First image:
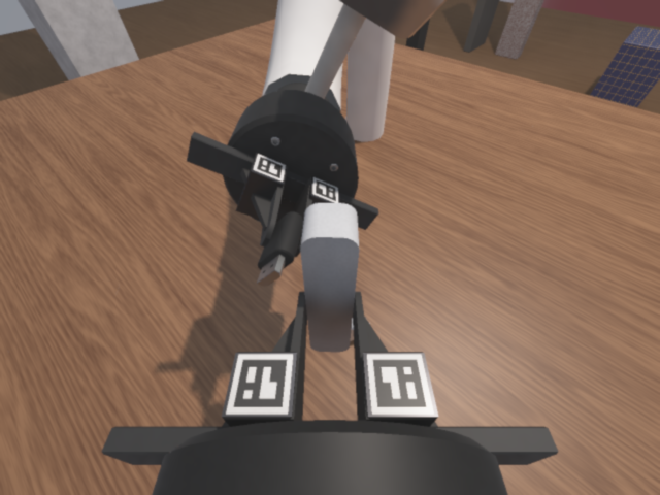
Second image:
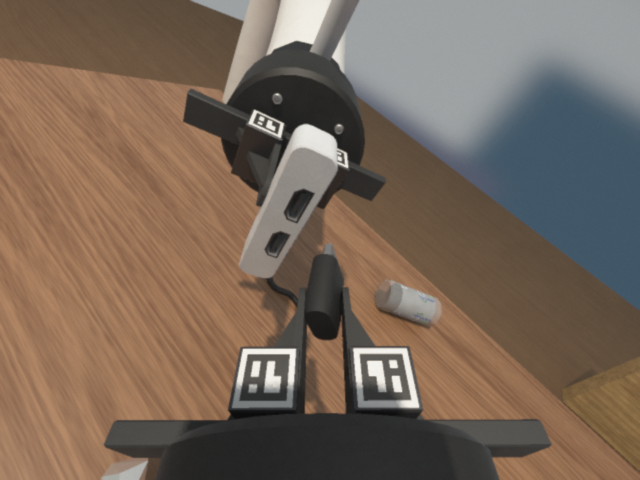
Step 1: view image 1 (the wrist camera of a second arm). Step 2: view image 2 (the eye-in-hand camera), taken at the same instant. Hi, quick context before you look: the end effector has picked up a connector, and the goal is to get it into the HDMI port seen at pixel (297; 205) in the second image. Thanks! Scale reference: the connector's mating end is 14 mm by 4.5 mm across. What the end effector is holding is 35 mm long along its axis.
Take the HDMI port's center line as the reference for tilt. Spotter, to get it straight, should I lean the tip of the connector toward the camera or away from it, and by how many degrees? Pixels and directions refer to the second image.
Toward the camera, 2°
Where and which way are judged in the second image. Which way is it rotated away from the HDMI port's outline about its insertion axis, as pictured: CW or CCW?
CCW
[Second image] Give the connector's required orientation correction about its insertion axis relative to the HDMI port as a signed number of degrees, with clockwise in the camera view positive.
42°
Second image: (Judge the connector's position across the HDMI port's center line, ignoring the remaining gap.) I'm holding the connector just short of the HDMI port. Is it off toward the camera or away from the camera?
It's off away from the camera.
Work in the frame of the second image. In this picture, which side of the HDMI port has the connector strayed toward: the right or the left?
It has strayed toward the right.
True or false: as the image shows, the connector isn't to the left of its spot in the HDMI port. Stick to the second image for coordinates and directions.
True
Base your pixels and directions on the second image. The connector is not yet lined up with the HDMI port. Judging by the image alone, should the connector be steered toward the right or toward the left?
Toward the left
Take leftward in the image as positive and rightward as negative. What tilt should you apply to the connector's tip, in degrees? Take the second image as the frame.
6°
